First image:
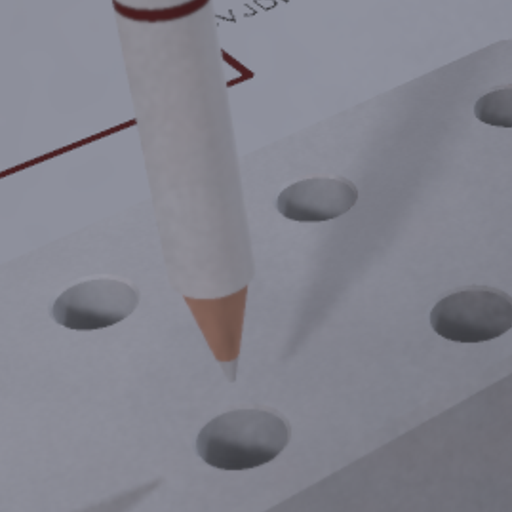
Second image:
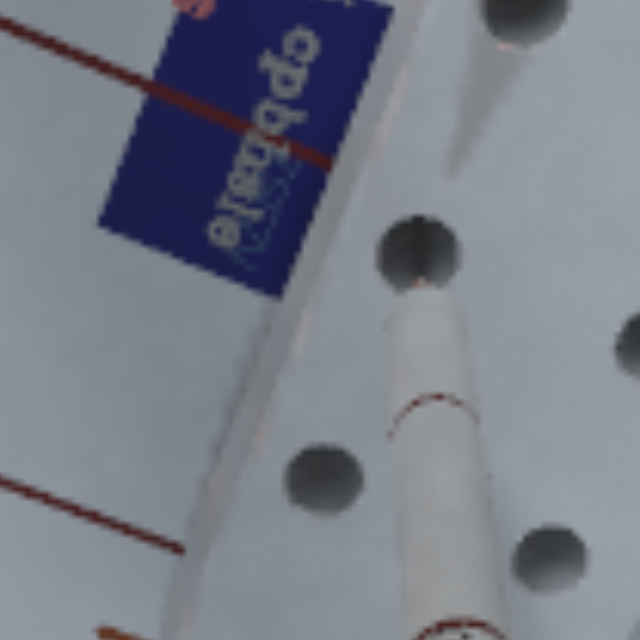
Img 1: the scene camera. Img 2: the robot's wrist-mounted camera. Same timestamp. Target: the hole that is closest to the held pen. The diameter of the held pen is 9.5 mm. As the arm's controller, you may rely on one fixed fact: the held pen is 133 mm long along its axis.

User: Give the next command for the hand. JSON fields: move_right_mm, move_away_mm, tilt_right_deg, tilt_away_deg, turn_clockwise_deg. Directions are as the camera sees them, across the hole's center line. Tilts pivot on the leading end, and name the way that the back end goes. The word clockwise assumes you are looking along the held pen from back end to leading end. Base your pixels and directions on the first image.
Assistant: {"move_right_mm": 0.0, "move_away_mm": -0.1, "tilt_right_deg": 0, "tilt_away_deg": 0, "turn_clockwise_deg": 0}
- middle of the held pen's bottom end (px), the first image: (231, 379)
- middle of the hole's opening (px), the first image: (241, 436)
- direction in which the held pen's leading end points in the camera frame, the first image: [0.03, 0.76, 0.65]
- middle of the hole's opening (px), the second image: (418, 257)
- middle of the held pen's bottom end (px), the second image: (420, 280)
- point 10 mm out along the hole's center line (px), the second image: (421, 284)
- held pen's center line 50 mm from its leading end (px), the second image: (436, 442)
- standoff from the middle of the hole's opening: 8.6 mm
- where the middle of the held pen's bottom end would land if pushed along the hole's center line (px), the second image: (418, 258)
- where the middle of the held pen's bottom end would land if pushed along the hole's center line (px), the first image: (241, 435)

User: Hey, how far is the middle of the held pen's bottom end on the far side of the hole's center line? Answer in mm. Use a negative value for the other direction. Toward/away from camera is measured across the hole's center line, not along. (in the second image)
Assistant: 0.1
